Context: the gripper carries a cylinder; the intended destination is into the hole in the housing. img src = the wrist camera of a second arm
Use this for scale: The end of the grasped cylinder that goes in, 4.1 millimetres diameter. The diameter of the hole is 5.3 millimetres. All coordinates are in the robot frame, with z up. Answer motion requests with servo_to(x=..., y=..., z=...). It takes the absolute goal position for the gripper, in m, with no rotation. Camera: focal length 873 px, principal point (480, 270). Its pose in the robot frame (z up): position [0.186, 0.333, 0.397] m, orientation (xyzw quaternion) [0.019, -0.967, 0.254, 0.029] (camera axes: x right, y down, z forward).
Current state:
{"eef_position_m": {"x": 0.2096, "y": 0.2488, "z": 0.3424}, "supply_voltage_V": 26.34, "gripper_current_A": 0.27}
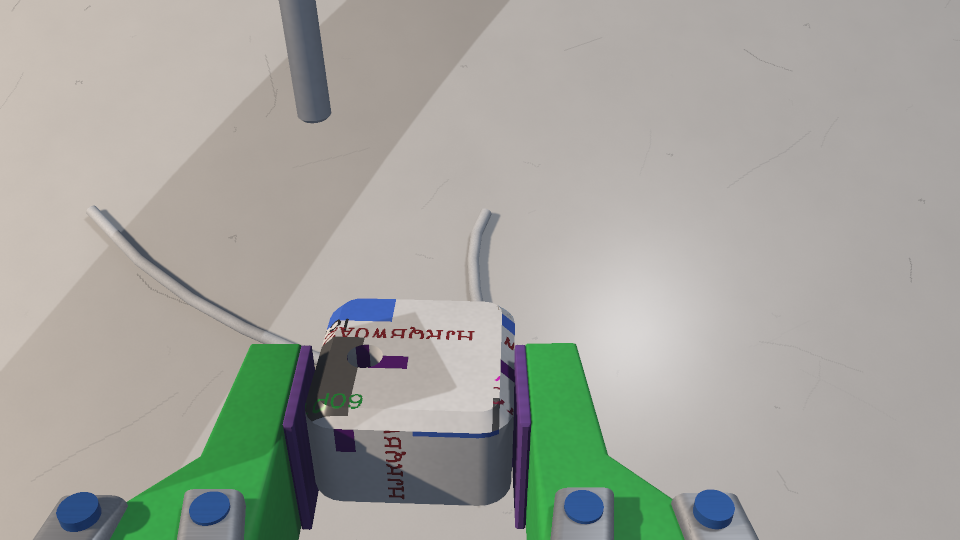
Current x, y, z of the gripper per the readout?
{"x": 0.2096, "y": 0.2488, "z": 0.3424}
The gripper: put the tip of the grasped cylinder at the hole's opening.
servo_to(x=0.2039, y=0.2649, z=0.3080)
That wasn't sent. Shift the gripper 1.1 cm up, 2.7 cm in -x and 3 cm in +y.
servo_to(x=0.1826, y=0.2788, z=0.3534)
